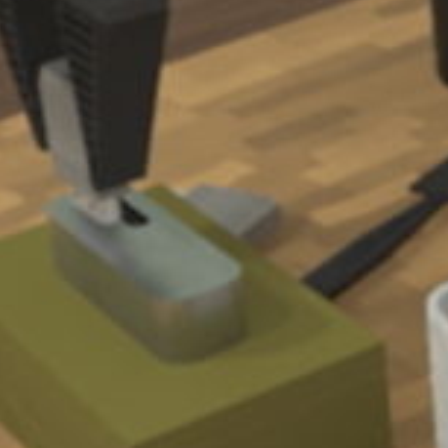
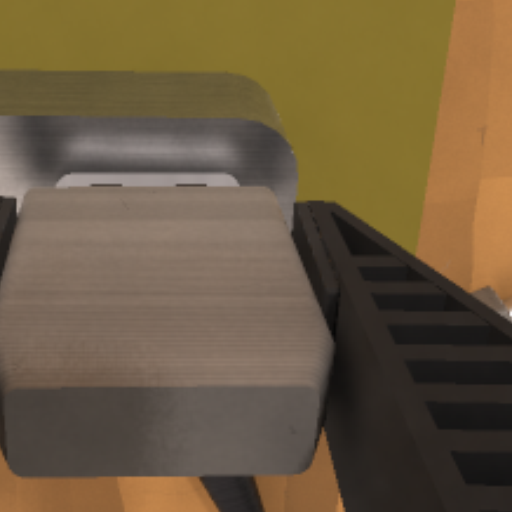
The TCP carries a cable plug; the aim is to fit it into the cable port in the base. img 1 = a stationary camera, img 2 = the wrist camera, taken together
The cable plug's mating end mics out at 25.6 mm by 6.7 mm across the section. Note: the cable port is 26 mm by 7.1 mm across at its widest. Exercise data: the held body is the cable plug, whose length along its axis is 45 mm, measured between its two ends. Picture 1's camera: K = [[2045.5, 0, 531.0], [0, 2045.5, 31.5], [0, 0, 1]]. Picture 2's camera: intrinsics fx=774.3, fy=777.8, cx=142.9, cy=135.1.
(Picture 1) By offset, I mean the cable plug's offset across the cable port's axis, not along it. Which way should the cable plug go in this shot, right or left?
It should go right.
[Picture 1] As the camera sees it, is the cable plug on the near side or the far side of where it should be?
the near side
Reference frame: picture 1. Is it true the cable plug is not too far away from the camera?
Yes
